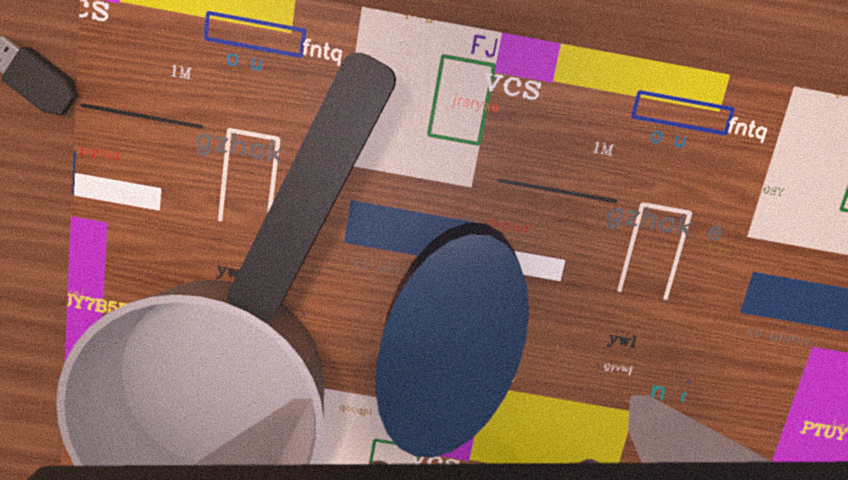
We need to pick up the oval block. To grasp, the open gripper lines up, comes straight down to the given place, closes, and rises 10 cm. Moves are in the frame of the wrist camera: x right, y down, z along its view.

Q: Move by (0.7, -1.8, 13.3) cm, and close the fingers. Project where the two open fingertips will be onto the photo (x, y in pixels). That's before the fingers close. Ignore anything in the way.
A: (380, 293) and (550, 291)

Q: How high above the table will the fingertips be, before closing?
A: 3.0 cm

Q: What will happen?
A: The fingers miss it, and close on air.

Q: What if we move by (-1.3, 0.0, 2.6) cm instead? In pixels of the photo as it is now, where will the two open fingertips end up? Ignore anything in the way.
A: (284, 390) and (554, 387)

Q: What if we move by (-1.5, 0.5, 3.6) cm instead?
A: (284, 398) and (539, 395)

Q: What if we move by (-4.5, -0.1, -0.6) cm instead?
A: (112, 416) and (438, 414)

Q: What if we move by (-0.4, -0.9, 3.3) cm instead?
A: (318, 352) and (578, 349)

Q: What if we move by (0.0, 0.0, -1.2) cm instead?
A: (303, 430) and (647, 427)

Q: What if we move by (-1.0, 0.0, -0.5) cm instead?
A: (265, 420) and (590, 417)

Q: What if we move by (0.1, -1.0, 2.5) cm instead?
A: (331, 354) and (603, 352)
